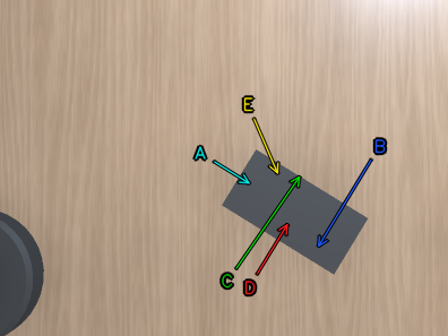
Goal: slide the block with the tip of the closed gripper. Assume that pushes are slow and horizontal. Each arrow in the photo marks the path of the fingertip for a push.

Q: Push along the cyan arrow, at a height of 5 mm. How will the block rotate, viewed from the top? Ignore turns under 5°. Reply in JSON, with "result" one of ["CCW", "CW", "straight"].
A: {"result": "straight"}
